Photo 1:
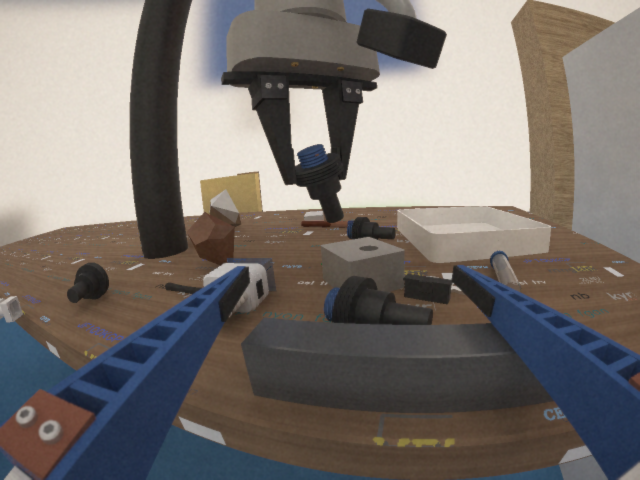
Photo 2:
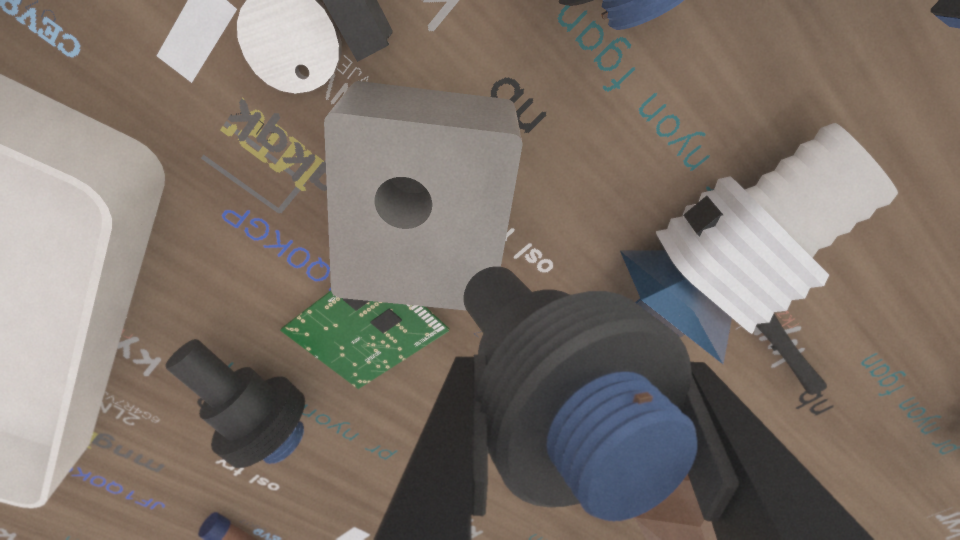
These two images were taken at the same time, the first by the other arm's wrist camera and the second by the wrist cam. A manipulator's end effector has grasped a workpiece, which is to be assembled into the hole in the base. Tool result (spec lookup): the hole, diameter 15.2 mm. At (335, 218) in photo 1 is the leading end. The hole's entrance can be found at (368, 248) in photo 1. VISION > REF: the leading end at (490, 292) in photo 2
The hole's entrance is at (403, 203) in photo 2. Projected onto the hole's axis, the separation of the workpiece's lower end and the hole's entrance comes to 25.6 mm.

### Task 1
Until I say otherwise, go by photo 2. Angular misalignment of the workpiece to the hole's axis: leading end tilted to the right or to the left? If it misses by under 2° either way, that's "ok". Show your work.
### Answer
Leading end at (490, 292)
50 mm back along its center line: (618, 443)
If it were straight, that would be at (496, 489)
The difference has a component of 114.0 px to the right
At about 6.57 px/mm, that's 114.0 / 6.57 = 17.4 mm
Its rear end leans asin(17.4 / 50) = 20° that way, so its leading end points to the left
Answer: left
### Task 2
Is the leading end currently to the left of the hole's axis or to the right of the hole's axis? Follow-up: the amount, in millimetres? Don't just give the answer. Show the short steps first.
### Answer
Leading end at (490, 292), hole at (403, 203)
Gap along the axis ≈ 25.6 mm
Pushed straight in, it lands at (488, 236)
Its miss has a component of 88.2 px to the right
Scale that way ≈ 3.74 px/mm
Offset = 88.2 / 3.74 = 23.6 mm
Answer: 23.6 mm right
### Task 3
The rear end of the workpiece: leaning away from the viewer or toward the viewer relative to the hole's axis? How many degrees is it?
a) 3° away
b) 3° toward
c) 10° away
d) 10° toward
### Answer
d
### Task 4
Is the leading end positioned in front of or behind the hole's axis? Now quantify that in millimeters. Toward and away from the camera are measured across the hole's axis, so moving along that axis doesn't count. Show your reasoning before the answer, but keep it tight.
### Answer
Photo 2: leading end at (490, 292), hole at (403, 203)
Photo 1: leading end at (335, 218), hole at (368, 248)
Let g be the gap along the axis, d the offset away from photo 2's camera, and s the offset to the right in photo 2
s ≈ 23.6 mm
In photo 2 it looks 14.2 mm out along the axis: 0.46 g + 0.87 d - 0.16 s = 14.2
In photo 1 it looks 23.2 mm out along the axis: 0.96 g + 0.23 d - 0.13 s = 23.2
Solving: g = 25.7 mm, d = 7.1 mm
Answer: 7.1 mm behind
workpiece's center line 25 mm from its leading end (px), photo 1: (324, 188)
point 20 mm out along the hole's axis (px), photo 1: (367, 223)
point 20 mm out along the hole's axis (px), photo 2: (392, 242)
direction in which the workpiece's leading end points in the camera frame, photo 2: [-0.35, -0.41, 0.84]
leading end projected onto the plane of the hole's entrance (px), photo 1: (337, 251)
